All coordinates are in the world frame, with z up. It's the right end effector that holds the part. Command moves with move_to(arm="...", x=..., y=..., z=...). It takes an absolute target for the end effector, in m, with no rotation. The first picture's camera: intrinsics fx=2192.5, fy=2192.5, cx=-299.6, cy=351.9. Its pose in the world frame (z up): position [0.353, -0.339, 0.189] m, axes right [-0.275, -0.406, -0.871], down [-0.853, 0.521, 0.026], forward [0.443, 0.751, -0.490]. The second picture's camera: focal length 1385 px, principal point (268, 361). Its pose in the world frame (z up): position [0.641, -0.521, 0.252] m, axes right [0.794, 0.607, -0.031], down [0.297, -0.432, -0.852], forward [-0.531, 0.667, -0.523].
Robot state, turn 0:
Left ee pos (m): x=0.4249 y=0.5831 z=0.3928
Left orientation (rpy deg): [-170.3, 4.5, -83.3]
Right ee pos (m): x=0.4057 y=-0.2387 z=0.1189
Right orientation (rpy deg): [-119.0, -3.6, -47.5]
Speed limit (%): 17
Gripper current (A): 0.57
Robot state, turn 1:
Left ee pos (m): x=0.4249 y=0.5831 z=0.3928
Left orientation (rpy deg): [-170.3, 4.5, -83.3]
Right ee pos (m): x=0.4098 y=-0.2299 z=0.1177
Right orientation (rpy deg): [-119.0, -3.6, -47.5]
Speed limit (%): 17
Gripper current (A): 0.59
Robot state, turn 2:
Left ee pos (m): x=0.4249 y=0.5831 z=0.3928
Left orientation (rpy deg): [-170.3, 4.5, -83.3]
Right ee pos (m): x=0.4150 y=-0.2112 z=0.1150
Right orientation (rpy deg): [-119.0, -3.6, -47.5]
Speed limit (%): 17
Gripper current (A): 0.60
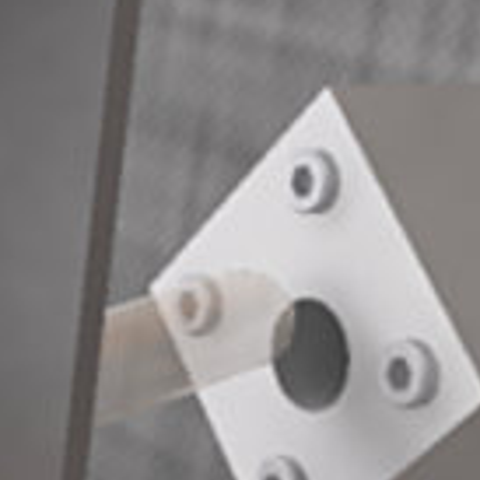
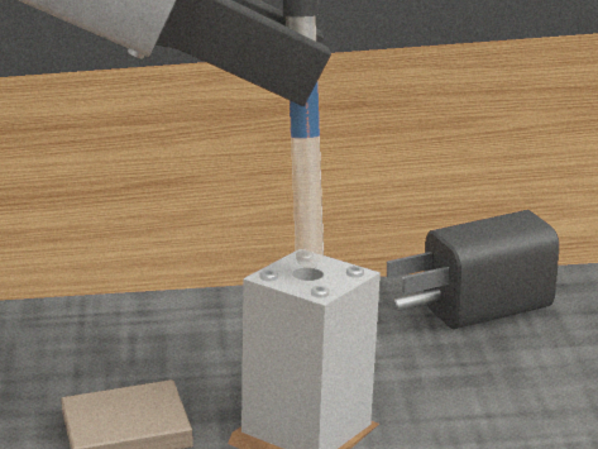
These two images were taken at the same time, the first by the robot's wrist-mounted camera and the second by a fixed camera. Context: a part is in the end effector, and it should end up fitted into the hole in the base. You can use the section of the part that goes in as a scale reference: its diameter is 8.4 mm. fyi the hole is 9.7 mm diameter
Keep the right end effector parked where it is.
move_to(arm="right", x=0.4150, y=-0.2112, z=0.1150)

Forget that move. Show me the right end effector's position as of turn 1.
x=0.4098 y=-0.2299 z=0.1177
